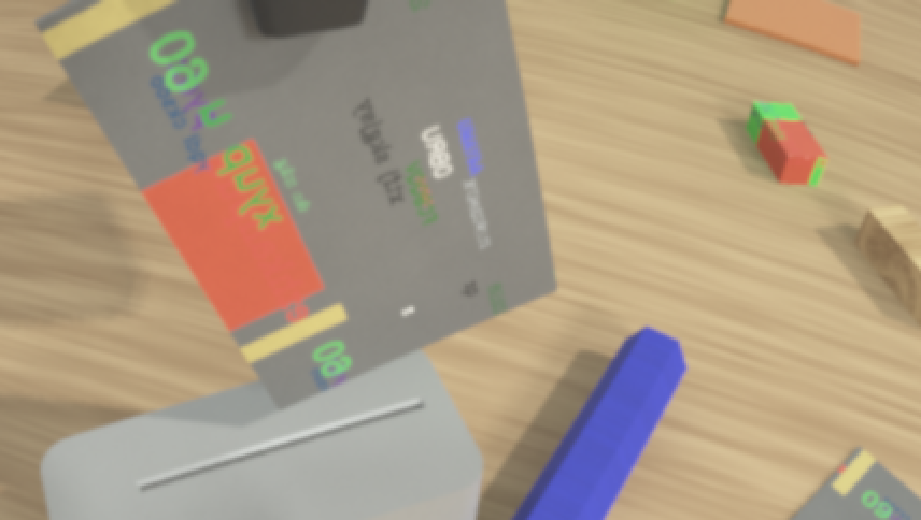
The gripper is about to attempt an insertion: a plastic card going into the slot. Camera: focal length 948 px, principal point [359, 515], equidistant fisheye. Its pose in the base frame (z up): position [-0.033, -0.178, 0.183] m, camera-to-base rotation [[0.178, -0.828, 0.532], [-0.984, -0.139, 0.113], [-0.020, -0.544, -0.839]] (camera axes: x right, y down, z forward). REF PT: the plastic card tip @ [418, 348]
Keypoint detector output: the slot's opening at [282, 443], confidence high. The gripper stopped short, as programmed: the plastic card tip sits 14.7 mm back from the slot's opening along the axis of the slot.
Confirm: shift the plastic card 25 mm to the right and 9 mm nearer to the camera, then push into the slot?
Not yet. That move goes the wrong way. Tilt the plastic card's top 14° to the right and 6° further from the camera, pivoting on its tip. Turn it 2° anticlockwise, as seen from its top. Move the plastic card 25 mm to the left and 9 mm nearer to the camera. Then slide it straight in.
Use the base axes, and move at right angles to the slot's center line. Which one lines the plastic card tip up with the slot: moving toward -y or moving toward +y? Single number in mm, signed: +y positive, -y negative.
23
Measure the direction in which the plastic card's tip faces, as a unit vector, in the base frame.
[0.15, -0.22, -0.96]
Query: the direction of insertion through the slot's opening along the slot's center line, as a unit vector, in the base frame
[0.00, 0.00, -1.00]
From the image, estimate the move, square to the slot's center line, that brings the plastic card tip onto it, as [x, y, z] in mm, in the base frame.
[-13.9, 22.7, 0.0]
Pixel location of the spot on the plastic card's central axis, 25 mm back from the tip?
[384, 256]
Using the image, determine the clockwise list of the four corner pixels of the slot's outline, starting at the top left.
[144, 482], [414, 402], [416, 407], [145, 487]
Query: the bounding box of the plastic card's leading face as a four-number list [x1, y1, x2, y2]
[285, 290, 551, 408]
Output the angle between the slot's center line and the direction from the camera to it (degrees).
38
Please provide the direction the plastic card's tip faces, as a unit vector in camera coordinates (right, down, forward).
[0.26, 0.43, 0.86]
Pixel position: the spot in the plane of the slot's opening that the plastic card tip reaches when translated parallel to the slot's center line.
[416, 401]
